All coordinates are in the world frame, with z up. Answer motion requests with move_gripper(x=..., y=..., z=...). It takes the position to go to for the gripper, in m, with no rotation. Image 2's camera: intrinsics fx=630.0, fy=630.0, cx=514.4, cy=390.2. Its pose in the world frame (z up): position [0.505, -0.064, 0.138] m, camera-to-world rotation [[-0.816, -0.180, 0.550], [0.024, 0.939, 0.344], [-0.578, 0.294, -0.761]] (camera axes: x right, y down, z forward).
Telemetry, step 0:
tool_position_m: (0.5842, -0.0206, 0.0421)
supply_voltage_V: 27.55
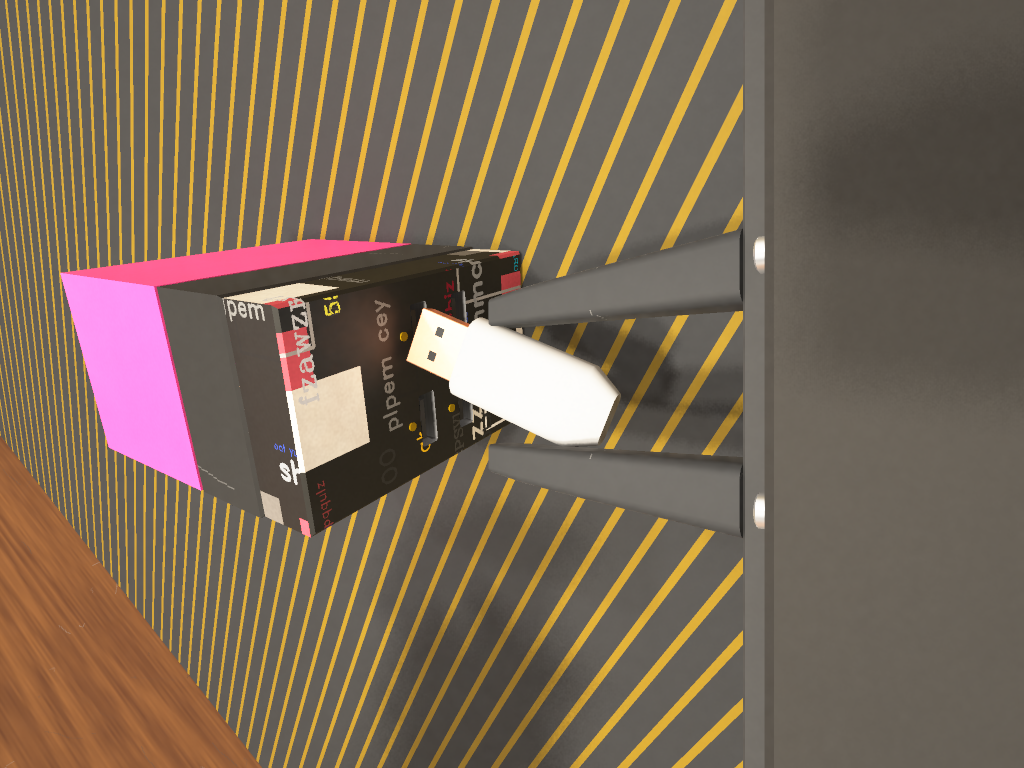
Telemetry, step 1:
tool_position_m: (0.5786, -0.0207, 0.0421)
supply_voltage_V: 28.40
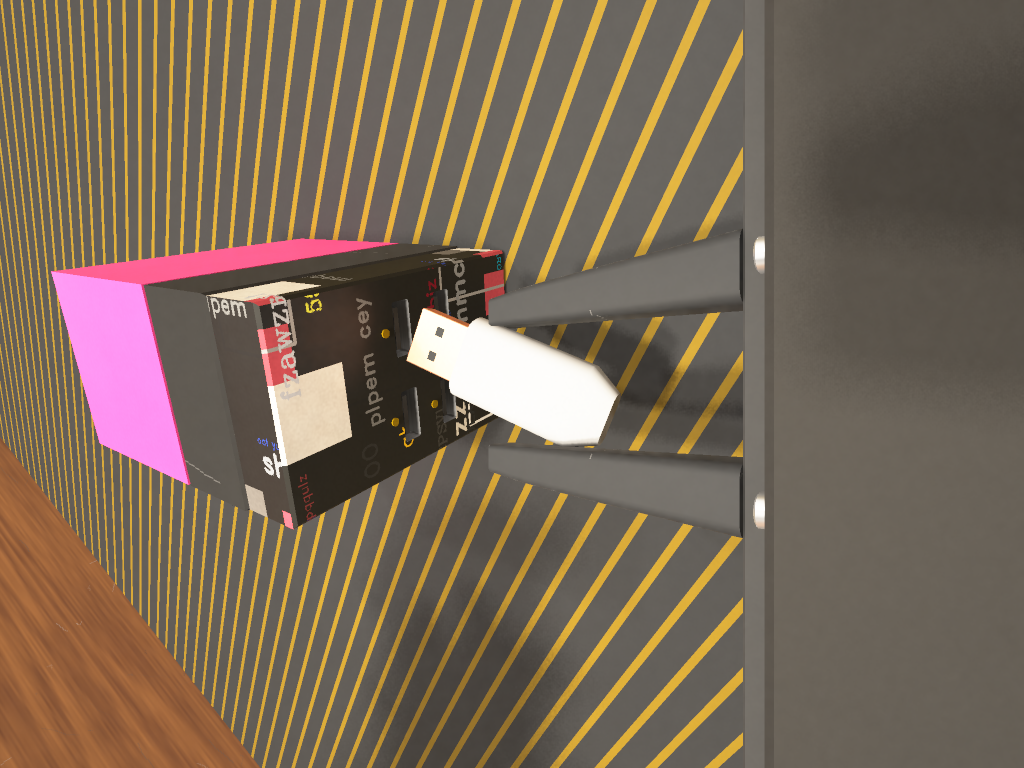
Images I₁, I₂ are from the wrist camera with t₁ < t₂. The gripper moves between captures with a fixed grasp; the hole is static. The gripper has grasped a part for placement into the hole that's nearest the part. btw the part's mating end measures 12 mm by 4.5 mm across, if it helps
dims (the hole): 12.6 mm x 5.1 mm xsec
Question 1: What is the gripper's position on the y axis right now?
-0.0207
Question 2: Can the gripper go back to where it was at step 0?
move_gripper(x=0.5842, y=-0.0206, z=0.0421)
